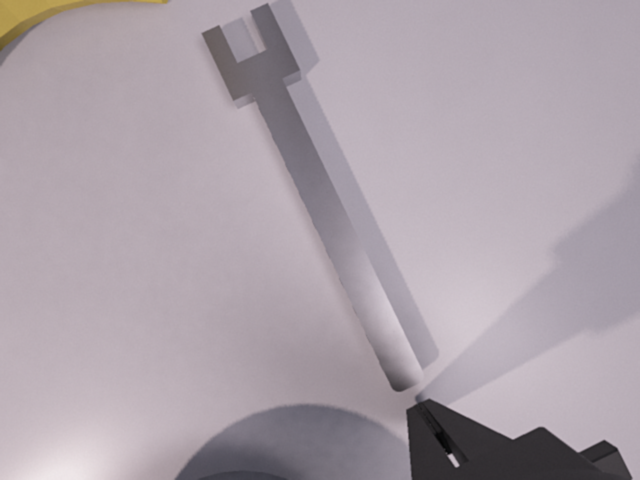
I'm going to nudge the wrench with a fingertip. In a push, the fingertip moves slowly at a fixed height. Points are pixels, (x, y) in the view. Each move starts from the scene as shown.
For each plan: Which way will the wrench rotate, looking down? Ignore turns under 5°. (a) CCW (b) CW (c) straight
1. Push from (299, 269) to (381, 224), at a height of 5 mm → a
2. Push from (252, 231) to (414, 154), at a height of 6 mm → a
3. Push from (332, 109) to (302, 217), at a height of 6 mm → c
